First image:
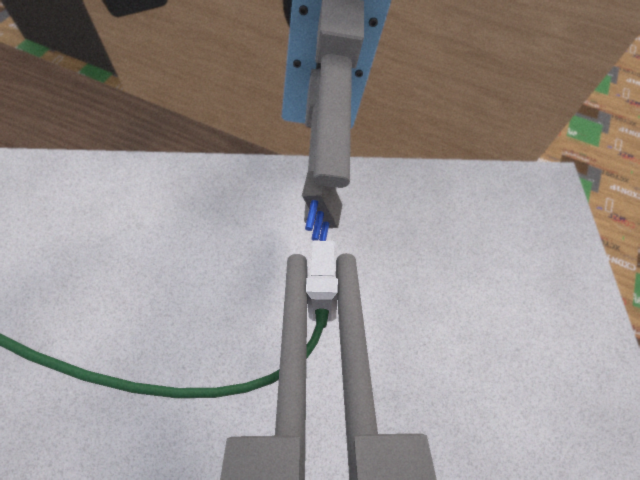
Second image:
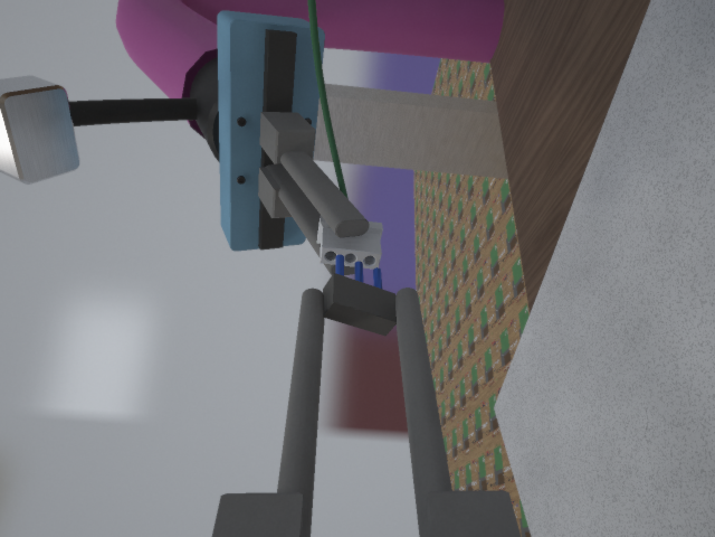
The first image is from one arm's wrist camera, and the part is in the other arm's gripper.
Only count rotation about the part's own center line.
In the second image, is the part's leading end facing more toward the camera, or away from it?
away
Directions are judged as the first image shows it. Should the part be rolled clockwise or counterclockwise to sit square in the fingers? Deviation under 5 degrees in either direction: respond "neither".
clockwise
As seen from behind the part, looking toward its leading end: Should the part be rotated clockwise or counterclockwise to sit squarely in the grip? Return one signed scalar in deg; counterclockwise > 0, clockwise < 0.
27
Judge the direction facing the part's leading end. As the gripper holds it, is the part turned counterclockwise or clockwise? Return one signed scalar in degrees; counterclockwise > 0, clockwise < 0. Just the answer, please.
27
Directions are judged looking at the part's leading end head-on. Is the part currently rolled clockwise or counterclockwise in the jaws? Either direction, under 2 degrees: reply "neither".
counterclockwise
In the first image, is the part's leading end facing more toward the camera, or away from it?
toward
